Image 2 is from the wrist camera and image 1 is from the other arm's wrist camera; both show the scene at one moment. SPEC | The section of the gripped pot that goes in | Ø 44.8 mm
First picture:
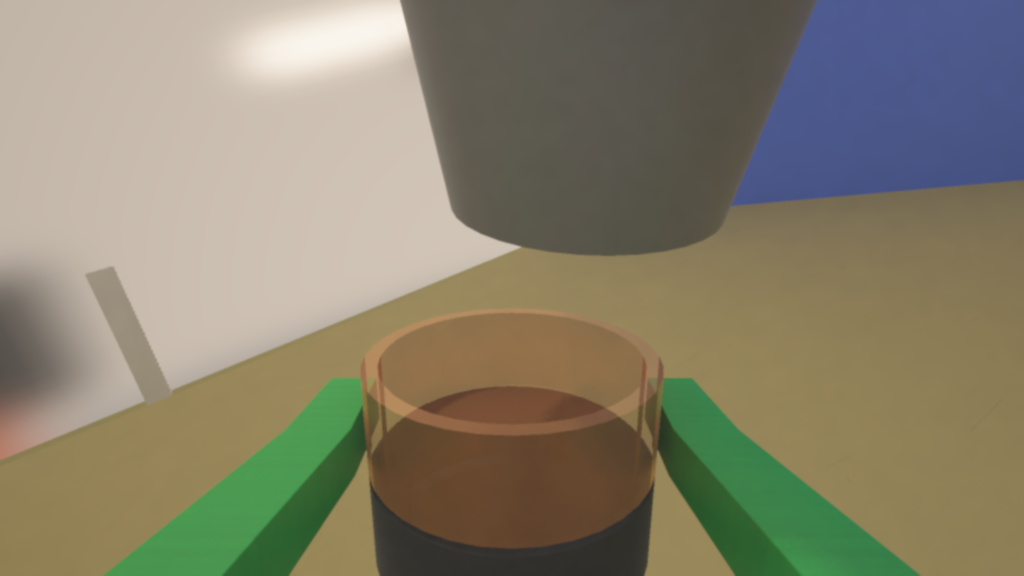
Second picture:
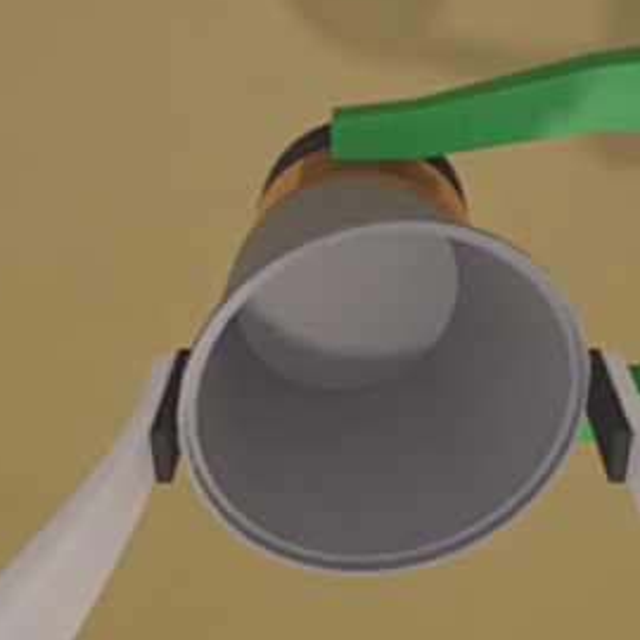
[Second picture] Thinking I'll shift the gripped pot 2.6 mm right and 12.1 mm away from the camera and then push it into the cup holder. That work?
Not yet. Tilt the gripped pot's rear end 10 degrees left, pivoting on its leading end. Then make that move, and guide it straight in.
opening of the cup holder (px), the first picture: (511,356)
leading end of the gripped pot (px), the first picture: (584,201)
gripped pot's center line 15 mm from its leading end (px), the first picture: (591,109)
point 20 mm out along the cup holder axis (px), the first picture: (511,246)
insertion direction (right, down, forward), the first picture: [0.00, 0.96, 0.29]
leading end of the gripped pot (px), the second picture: (347,291)
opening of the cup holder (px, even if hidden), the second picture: (360,284)
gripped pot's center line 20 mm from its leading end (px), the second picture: (365,341)
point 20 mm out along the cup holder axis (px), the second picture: (358,328)
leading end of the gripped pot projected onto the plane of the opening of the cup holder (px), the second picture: (351,233)
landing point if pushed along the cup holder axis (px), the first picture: (578,351)
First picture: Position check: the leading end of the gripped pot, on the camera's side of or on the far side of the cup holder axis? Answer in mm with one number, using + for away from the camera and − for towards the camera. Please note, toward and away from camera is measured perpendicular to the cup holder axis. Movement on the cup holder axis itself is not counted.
2.8
